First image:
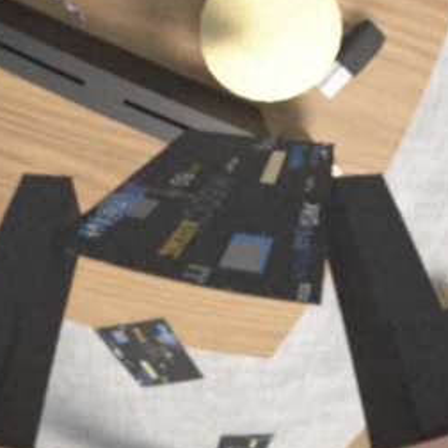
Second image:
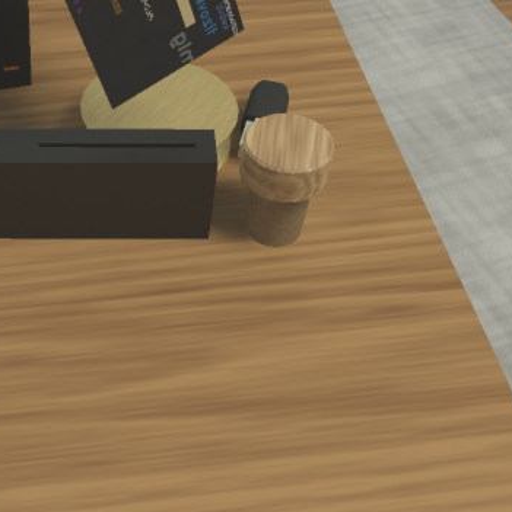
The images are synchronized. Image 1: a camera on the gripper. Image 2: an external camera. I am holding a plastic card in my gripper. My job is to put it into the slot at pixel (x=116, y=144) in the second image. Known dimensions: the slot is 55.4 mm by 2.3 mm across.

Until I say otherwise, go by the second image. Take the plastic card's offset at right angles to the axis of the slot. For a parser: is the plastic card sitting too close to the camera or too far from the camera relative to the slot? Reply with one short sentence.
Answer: It is too far from the camera.
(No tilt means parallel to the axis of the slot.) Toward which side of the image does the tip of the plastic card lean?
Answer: Right
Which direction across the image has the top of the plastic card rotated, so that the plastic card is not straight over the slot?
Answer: Left
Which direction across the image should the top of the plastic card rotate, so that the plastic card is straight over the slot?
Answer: Right
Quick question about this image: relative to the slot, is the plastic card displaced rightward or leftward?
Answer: It's displaced rightward.
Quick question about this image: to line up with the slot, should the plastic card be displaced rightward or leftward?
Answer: It should be displaced leftward.
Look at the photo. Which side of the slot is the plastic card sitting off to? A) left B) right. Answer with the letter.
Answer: B
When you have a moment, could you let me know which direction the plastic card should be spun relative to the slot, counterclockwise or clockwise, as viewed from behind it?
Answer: Clockwise
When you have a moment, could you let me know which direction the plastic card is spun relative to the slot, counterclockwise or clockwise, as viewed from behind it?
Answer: Counterclockwise
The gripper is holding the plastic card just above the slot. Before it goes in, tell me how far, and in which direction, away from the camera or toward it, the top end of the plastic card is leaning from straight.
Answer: 2 degrees, toward the camera
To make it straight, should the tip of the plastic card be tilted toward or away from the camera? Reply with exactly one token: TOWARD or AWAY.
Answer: TOWARD
